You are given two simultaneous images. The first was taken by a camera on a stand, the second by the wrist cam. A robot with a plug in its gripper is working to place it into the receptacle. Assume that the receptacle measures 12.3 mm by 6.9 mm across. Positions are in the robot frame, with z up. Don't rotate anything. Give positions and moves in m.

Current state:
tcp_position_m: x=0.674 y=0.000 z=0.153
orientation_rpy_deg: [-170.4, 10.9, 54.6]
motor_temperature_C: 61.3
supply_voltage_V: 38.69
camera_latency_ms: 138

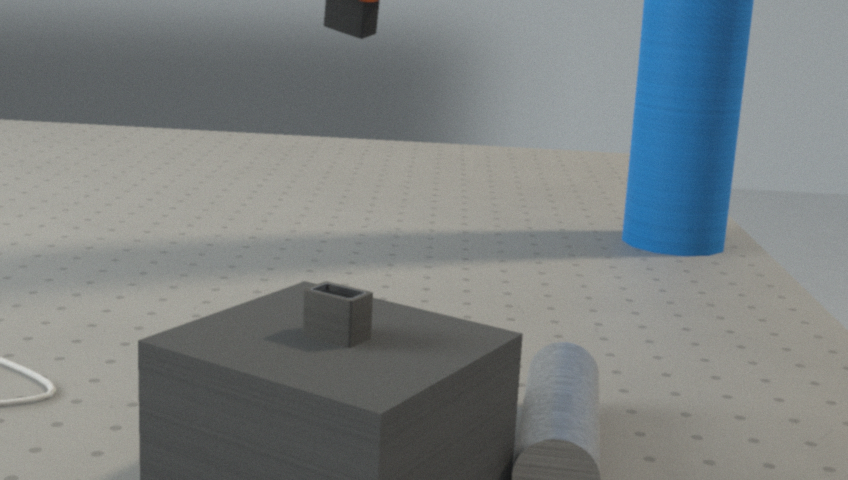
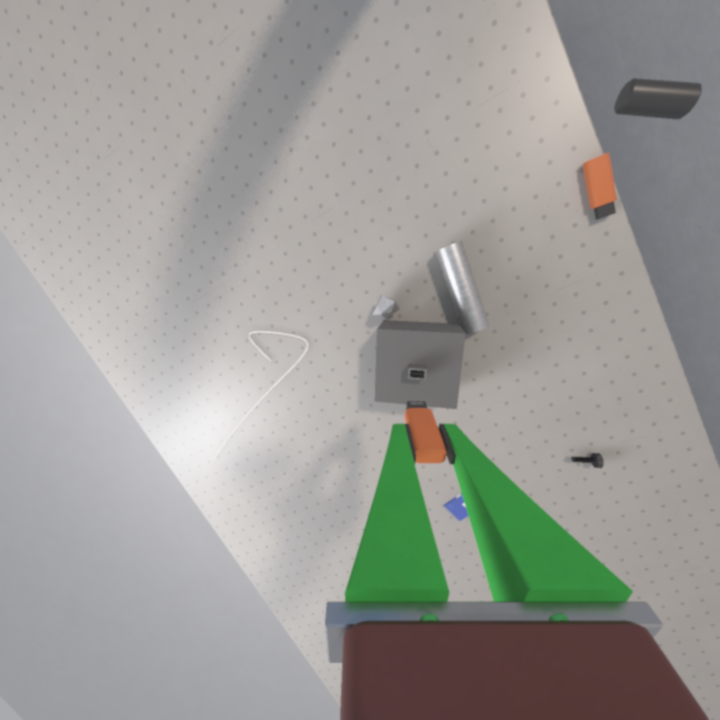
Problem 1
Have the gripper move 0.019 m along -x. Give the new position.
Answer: x=0.655 y=0.000 z=0.153
